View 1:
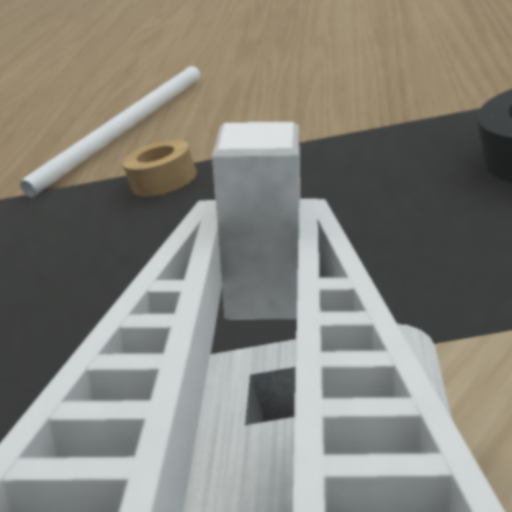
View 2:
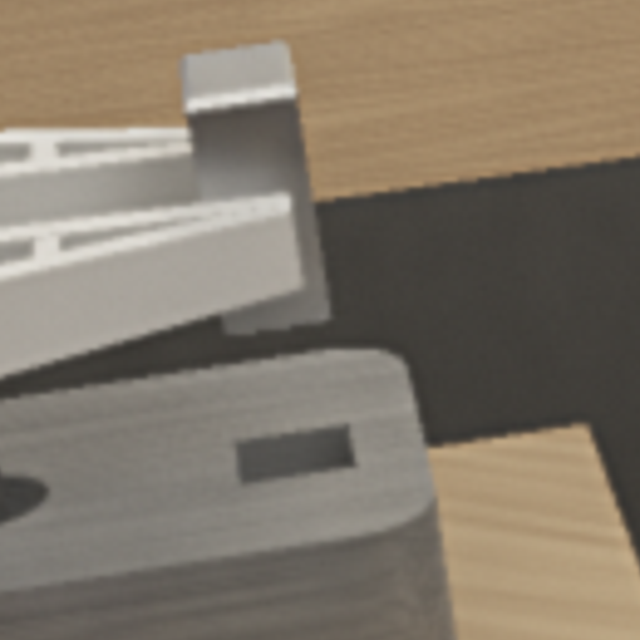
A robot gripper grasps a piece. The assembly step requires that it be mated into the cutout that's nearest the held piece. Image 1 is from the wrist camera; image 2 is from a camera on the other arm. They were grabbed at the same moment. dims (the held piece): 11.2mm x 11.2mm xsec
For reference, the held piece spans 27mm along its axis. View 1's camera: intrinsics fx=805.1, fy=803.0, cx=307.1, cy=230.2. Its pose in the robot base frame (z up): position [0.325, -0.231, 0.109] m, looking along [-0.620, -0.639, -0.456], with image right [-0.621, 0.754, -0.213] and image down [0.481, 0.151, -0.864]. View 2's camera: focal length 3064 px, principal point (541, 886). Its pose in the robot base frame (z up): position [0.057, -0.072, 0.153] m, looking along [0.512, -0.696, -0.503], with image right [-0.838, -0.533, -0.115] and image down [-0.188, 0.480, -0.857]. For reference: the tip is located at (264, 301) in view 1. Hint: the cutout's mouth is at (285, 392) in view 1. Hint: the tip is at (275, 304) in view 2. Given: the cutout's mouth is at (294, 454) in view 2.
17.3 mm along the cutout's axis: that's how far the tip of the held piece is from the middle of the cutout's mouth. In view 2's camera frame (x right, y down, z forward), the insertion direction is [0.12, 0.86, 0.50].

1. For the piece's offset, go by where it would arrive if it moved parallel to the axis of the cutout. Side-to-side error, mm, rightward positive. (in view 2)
1 mm
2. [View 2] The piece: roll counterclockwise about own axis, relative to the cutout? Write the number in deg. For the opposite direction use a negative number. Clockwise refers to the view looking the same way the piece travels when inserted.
0
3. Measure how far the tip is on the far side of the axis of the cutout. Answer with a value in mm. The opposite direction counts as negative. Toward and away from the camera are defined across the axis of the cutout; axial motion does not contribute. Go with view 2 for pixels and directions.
-1
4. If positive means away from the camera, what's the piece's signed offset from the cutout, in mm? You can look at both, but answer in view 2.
-1 mm
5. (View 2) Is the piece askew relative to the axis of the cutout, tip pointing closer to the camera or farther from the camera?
farther
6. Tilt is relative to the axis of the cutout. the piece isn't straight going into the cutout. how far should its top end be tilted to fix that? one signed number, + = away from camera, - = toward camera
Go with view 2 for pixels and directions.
+11°
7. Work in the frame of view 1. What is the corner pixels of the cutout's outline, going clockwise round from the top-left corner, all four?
(249, 374), (323, 361), (325, 412), (244, 425)
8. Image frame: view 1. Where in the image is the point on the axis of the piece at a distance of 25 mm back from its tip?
(257, 148)
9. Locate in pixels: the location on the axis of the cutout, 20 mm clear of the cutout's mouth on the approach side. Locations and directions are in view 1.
(255, 289)
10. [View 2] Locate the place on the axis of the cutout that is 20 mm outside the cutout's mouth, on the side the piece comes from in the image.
(264, 278)
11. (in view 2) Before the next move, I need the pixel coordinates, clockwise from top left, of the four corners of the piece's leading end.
(226, 288), (316, 274), (324, 320), (232, 334)
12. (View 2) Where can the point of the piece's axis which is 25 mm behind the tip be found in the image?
(238, 87)
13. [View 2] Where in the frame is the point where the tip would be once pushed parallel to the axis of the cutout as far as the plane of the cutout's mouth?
(300, 455)
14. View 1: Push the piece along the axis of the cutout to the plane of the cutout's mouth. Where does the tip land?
(290, 389)
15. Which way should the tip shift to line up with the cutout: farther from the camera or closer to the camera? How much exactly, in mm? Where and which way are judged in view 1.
0 mm
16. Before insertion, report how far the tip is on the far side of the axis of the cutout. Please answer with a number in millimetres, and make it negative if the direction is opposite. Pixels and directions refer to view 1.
0
